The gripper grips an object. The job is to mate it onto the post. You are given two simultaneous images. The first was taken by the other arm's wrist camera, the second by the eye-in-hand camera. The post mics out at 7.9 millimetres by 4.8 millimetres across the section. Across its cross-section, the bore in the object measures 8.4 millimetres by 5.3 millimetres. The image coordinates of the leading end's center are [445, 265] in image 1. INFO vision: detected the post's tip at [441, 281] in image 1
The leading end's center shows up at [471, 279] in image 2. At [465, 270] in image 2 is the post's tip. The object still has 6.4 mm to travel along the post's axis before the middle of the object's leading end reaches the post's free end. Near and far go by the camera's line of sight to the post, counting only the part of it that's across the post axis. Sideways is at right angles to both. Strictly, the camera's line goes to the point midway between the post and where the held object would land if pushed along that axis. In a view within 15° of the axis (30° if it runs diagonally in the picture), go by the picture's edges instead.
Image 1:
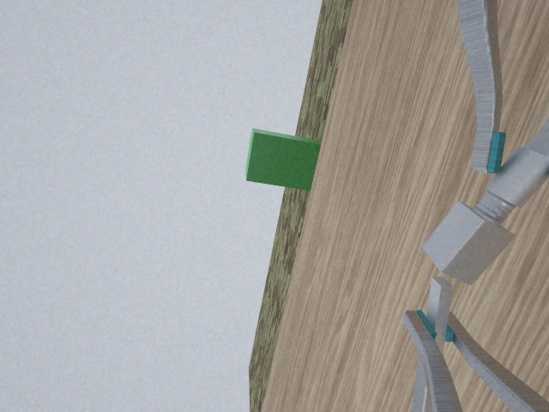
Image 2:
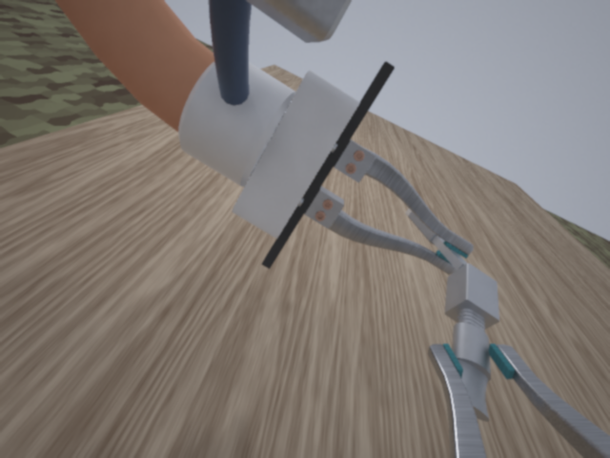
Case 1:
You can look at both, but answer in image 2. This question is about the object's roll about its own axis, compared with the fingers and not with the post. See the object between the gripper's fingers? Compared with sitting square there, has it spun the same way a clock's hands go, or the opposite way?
It has spun the same way as a clock's hands, by 26°.
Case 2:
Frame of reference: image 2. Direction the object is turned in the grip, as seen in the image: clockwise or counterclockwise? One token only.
clockwise
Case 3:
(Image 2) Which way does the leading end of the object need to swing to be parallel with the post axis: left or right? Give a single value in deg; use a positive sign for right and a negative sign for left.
-27
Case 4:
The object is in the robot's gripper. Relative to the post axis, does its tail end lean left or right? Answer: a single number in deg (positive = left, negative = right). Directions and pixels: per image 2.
27
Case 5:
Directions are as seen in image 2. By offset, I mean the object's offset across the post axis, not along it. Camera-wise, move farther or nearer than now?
Nearer
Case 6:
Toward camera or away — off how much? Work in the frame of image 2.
1.8 mm away from the camera.
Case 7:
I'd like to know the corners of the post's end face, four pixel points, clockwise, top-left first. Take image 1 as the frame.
[431, 276], [442, 276], [452, 286], [441, 286]
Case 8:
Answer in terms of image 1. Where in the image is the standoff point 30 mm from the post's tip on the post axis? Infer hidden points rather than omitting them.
[451, 212]
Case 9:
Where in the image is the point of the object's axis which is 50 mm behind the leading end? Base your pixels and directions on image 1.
[532, 161]
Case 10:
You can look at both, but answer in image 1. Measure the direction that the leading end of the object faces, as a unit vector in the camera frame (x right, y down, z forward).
[-0.43, 0.82, 0.36]
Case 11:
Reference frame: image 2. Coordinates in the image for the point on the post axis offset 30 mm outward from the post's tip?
[494, 302]
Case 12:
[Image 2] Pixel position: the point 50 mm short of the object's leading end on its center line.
[470, 364]
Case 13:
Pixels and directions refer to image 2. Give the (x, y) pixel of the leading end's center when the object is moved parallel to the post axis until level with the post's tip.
[466, 273]
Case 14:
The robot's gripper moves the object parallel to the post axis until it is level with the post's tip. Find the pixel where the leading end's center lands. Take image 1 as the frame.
[443, 279]
